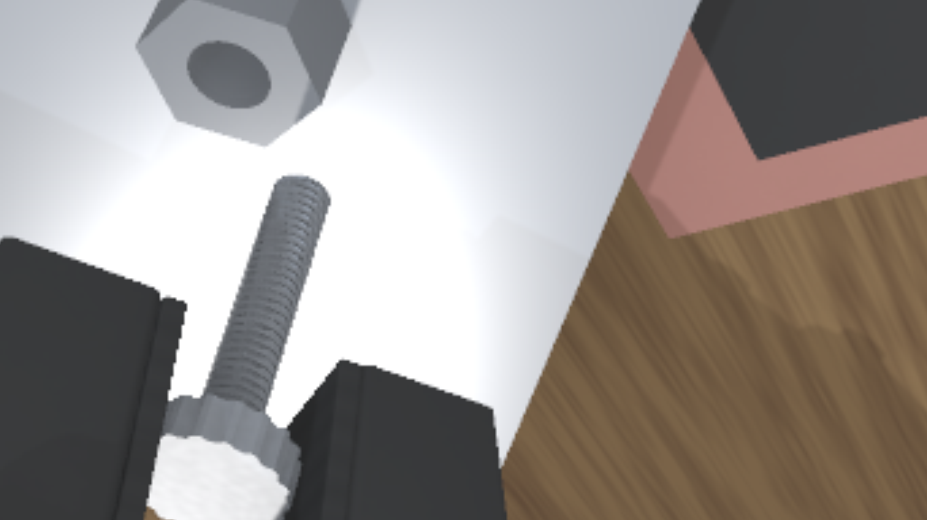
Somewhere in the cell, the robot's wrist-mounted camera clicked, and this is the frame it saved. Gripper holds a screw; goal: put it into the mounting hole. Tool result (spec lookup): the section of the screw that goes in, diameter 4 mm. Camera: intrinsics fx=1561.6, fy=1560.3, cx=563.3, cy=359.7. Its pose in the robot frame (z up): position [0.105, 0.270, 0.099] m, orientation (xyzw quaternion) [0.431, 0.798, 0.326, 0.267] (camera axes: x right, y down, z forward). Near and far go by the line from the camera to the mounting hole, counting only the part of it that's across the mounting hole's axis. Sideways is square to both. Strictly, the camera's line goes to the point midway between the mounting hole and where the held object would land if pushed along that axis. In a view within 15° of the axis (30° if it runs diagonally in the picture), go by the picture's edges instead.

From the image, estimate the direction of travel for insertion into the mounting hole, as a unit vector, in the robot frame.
[0.00, 0.00, -1.00]
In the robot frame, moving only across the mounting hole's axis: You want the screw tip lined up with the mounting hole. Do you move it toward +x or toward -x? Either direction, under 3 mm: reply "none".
-x
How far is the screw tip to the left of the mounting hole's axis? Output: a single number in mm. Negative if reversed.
-7.1
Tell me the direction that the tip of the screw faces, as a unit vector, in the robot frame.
[0.01, -0.03, -1.00]
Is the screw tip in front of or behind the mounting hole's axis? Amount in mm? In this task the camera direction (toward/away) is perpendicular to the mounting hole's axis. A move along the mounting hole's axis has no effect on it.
behind, 5.3 mm
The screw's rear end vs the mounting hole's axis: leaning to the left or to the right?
right
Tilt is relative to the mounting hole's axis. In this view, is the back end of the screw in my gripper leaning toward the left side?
No
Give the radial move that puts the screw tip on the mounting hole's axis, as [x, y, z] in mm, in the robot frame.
[-4.6, -7.5, 0.0]
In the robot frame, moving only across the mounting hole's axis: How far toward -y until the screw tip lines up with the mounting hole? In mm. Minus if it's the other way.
+7.5
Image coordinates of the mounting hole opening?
(229, 75)
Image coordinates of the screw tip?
(302, 194)
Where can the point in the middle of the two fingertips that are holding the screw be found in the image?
(230, 378)
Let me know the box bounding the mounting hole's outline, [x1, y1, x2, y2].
[187, 41, 270, 108]
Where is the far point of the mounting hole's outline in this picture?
(218, 104)
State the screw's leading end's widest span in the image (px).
59 px
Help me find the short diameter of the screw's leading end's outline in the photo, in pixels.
40 px
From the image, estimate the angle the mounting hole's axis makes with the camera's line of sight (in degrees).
44°
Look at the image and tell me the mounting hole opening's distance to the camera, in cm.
10.3 cm
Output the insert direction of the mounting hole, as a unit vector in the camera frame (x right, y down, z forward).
[0.15, -0.75, 0.64]
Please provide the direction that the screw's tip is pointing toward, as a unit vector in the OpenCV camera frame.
[0.12, -0.76, 0.65]
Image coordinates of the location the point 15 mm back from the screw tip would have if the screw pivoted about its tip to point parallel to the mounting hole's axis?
(238, 365)
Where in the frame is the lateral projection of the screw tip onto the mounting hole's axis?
(219, 96)
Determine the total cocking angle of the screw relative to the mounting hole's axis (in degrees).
2°
